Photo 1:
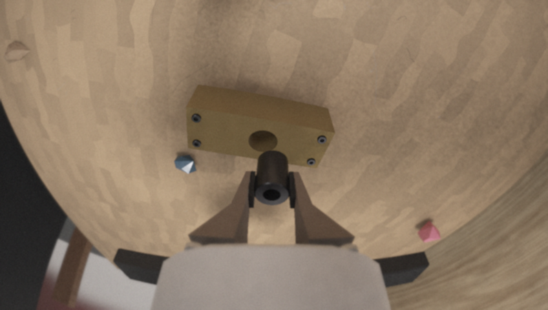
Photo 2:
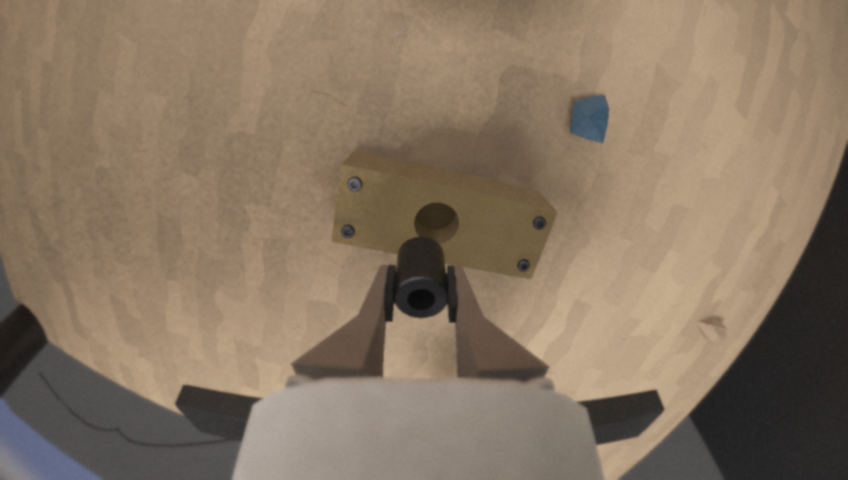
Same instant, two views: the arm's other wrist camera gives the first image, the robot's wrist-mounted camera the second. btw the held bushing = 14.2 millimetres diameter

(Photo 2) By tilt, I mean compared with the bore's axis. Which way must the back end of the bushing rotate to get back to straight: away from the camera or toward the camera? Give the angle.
Toward the camera, 6°

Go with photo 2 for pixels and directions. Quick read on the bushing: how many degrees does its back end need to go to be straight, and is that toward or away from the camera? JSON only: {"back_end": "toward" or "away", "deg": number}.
{"back_end": "toward", "deg": 6}

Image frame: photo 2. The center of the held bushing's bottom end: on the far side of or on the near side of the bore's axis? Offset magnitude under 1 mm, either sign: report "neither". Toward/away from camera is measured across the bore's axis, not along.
far side

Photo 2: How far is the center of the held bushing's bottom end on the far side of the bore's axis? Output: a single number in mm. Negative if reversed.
3.0

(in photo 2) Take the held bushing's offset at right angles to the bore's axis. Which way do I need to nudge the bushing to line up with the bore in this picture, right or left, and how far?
Right, 5.6 mm

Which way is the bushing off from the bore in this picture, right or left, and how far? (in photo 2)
Left, 5.6 mm
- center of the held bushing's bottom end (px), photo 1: (272, 162)
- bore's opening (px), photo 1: (262, 141)
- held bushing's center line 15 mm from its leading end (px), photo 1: (272, 186)
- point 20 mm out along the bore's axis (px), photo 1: (261, 170)
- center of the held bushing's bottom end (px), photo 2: (420, 256)
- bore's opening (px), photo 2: (436, 223)
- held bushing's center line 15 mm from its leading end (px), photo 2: (421, 288)
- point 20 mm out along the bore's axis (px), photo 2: (439, 250)
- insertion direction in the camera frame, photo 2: [-0.01, -0.45, 0.90]
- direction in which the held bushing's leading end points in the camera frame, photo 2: [-0.01, -0.53, 0.85]
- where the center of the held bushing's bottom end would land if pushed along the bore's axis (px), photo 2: (420, 232)
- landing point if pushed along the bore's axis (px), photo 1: (273, 136)
